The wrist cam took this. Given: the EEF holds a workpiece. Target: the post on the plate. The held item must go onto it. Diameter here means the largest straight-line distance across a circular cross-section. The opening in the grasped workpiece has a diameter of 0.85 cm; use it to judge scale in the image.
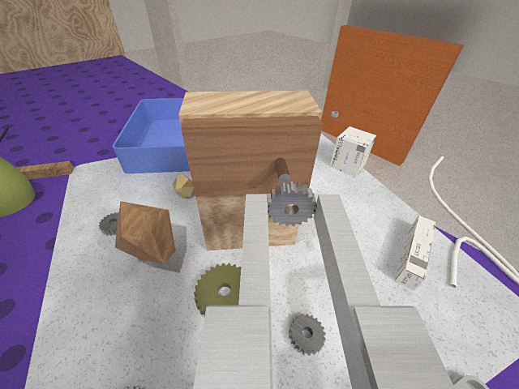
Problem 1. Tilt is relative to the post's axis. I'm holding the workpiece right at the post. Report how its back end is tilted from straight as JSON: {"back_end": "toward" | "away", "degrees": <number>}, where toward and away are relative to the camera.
{"back_end": "toward", "degrees": 3}
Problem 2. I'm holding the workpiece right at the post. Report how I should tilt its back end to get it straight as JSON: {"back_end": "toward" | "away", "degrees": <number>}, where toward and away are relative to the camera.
{"back_end": "away", "degrees": 3}
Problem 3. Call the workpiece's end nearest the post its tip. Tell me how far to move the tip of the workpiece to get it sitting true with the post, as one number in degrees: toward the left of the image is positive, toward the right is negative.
5°
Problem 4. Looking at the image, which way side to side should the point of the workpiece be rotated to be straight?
Left
